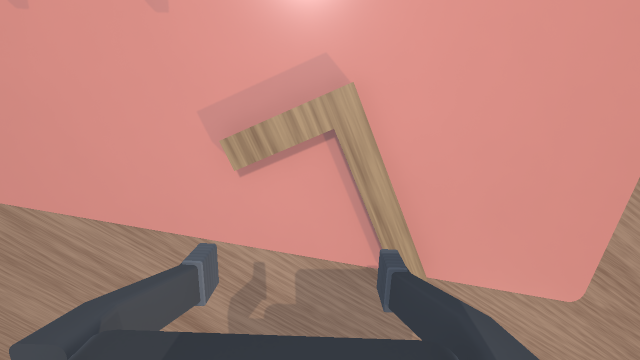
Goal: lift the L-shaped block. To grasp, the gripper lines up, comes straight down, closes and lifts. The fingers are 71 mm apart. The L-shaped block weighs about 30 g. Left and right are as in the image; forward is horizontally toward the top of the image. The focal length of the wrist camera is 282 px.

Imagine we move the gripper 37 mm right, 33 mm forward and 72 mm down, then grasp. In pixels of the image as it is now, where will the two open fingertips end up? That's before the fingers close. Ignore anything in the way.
(308, 161) and (416, 164)

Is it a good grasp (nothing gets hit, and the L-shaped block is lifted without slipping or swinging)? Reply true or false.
true

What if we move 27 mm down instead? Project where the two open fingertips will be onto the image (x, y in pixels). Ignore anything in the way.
(236, 237) and (368, 241)

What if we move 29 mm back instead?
(223, 319) and (374, 325)
